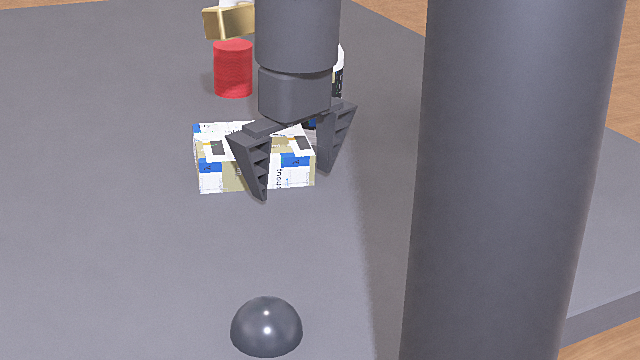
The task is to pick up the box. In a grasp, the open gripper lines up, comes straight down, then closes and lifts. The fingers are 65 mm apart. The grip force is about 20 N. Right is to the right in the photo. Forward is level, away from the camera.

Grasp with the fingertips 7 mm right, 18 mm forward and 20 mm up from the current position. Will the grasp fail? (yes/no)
yes
